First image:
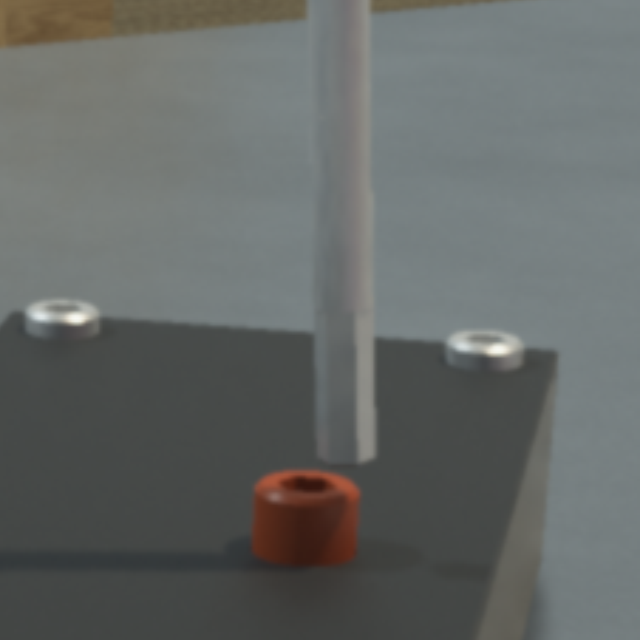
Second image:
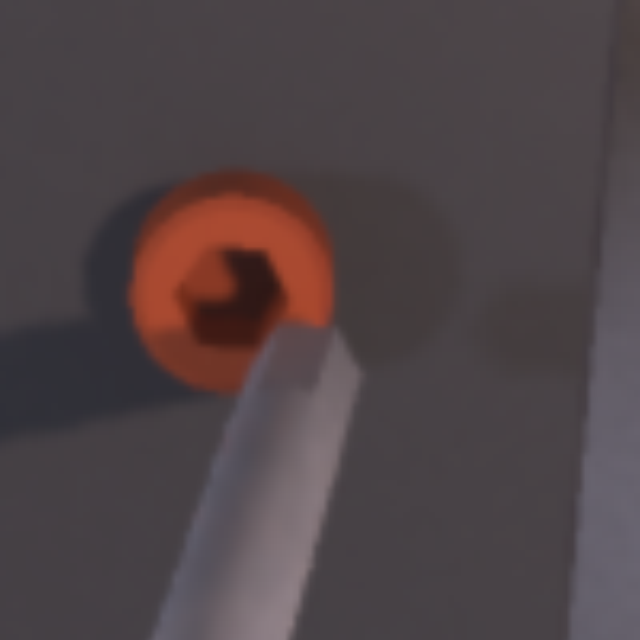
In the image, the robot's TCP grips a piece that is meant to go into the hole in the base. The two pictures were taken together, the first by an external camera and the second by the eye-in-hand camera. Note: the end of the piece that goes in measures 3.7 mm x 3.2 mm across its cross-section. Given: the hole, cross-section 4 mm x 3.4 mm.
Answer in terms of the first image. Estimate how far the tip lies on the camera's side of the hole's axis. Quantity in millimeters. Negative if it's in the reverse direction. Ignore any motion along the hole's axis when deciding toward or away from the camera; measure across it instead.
2
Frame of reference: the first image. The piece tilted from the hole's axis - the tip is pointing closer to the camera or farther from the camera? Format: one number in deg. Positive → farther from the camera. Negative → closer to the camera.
-1
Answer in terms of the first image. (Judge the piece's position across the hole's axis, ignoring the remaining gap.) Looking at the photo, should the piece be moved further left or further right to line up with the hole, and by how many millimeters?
Further left, 2 mm
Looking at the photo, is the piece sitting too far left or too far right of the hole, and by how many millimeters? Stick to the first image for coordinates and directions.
Too far right, 2 mm
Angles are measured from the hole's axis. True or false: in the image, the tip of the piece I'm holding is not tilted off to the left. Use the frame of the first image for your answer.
True
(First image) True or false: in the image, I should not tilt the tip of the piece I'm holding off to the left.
False
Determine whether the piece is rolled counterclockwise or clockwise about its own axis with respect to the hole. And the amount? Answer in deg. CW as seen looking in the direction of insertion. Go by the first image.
counterclockwise, 1°
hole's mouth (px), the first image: [307, 484]
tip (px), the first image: [346, 460]
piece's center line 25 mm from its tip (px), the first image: [339, 62]
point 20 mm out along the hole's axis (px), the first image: [324, 175]
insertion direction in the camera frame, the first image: [-0.02, 0.93, 0.38]
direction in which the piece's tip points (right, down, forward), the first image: [0.06, 0.93, 0.36]
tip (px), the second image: [306, 370]
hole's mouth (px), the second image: [232, 297]
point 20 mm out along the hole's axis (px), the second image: [225, 447]
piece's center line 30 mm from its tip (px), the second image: [230, 610]
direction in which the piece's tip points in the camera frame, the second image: [0.13, -0.33, 0.94]
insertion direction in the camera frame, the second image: [0.05, -0.34, 0.94]
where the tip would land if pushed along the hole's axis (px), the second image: [306, 353]
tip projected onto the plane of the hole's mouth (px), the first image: [343, 495]
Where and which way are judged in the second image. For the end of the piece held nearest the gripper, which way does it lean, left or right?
left
